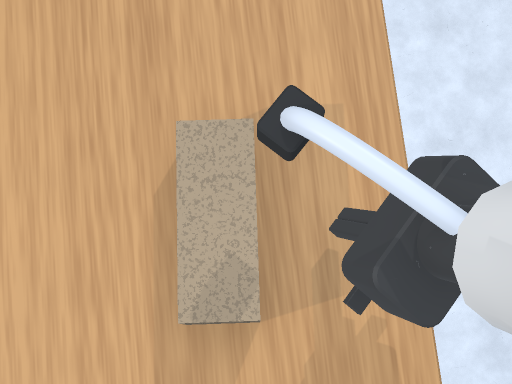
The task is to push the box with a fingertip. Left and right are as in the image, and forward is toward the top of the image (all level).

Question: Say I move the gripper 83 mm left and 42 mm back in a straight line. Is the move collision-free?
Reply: No
